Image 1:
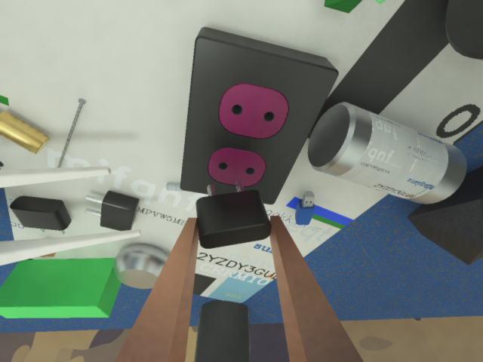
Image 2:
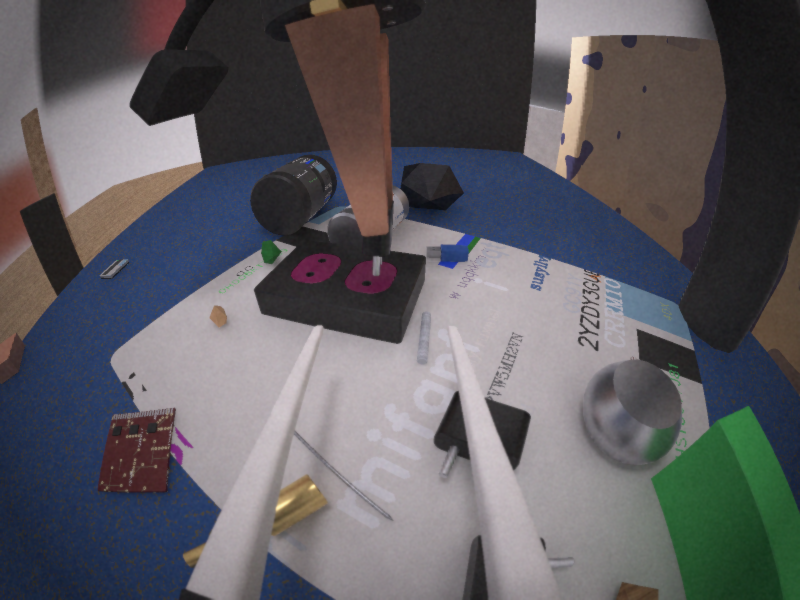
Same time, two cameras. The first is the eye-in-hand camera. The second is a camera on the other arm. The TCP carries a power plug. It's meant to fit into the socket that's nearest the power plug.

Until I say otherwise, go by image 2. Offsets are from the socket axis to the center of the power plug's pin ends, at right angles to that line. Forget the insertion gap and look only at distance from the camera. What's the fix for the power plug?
Move it away from the camera.
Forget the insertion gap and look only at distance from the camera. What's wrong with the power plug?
Too close to the camera.
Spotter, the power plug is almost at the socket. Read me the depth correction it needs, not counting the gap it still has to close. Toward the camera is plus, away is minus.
-8.7 mm
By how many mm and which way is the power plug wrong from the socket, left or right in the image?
4.0 mm right
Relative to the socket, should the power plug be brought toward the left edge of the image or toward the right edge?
It should be brought toward the left edge.
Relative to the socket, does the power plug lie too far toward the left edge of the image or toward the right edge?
It lies too far toward the right edge.
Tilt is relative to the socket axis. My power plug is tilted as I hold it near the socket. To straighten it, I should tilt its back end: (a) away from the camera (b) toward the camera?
b
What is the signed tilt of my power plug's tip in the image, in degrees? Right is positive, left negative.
-3°
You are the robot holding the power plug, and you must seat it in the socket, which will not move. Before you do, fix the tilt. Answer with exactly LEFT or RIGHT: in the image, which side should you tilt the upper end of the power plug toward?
LEFT
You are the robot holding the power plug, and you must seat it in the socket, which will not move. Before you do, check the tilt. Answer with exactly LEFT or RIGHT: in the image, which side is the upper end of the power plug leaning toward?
RIGHT
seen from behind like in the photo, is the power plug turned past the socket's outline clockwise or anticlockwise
anticlockwise
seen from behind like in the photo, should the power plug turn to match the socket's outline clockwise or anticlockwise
clockwise
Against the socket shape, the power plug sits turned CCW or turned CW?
CCW
